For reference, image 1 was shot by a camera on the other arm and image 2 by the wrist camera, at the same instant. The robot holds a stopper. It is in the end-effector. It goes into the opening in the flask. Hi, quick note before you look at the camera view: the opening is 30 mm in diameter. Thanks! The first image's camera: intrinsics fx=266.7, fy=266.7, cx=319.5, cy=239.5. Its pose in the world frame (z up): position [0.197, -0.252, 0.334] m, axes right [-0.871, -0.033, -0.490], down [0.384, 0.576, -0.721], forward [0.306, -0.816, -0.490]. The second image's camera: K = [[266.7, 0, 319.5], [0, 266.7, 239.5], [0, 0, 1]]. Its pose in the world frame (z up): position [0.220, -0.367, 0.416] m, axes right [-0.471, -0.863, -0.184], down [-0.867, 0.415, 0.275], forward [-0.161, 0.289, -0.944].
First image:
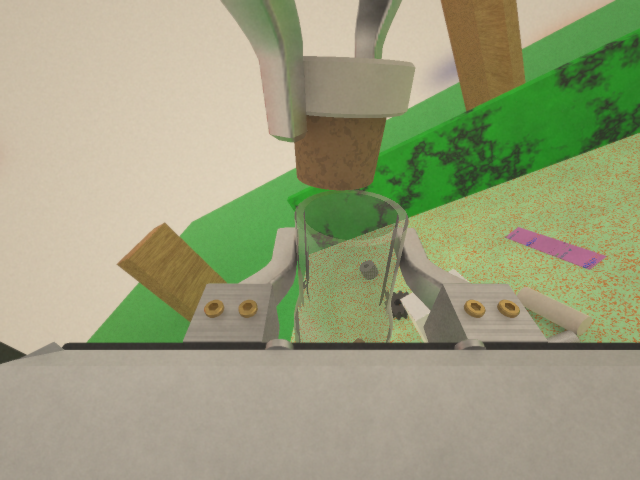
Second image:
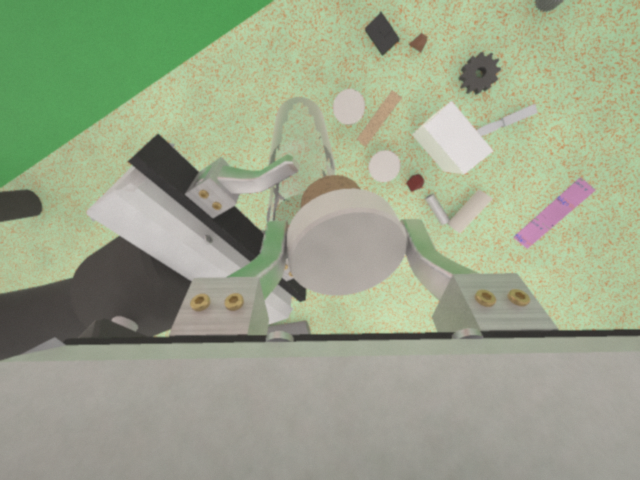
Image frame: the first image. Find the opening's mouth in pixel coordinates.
(350, 213)

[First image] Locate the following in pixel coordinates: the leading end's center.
(334, 176)

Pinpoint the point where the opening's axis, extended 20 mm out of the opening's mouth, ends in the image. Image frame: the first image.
(355, 149)

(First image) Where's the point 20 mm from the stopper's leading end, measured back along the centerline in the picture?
(338, 115)

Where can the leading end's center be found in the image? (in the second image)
(331, 203)

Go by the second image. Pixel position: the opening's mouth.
(304, 220)

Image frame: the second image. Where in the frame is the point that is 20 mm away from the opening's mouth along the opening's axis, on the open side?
(305, 249)

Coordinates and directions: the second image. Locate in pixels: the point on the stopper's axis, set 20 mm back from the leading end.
(340, 232)

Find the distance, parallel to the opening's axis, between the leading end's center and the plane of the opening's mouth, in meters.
0.0053 m

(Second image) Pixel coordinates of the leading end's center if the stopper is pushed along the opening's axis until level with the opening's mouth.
(330, 196)

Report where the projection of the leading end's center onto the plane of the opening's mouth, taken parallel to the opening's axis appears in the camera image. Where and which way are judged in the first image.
(334, 189)

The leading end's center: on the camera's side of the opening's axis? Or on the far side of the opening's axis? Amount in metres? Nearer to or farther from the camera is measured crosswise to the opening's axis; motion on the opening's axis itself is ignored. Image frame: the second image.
0.0119 m to the camera's side

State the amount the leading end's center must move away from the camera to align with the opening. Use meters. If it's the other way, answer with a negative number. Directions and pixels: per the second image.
0.0119

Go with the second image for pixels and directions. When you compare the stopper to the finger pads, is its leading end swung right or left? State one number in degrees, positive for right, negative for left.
-7.4

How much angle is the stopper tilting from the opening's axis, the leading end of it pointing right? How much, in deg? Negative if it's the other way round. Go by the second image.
-4.2

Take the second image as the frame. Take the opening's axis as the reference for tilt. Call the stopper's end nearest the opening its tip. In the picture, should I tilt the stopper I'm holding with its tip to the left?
No
